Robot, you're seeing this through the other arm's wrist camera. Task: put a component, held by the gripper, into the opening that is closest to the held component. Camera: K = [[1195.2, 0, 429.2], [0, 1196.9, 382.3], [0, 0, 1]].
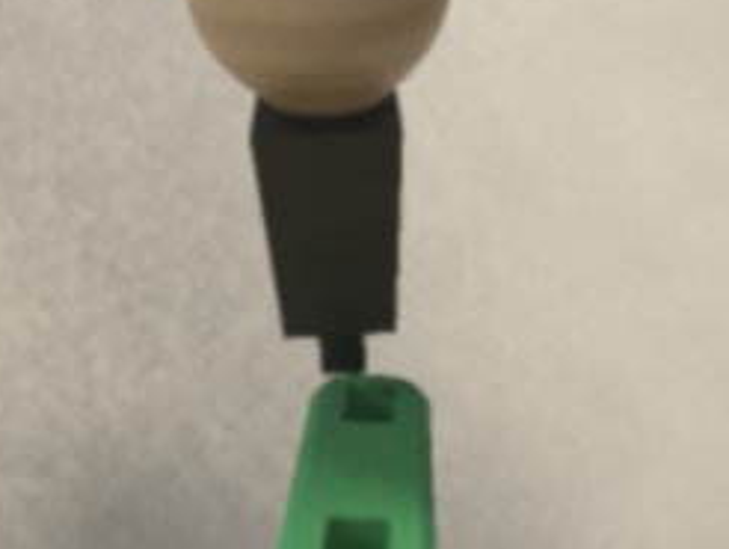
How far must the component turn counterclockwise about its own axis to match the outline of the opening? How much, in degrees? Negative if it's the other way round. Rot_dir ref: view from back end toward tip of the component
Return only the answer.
-3
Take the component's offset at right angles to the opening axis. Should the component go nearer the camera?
Yes
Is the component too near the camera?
No
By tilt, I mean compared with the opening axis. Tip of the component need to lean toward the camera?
Yes
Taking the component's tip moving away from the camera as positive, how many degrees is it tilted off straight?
11°
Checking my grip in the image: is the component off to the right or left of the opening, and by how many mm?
Left, 4.3 mm
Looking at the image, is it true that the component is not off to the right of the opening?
Yes
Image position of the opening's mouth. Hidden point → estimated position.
(368, 403)
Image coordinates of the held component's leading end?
(343, 350)
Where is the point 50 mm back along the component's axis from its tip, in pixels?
(322, 38)
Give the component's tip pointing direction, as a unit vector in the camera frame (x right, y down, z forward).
[0.02, 0.86, 0.51]
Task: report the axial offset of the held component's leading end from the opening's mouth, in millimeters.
6.0 mm
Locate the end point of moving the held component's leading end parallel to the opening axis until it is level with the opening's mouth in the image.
(342, 385)
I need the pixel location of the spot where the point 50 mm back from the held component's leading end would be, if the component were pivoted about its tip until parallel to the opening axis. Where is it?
(352, 27)
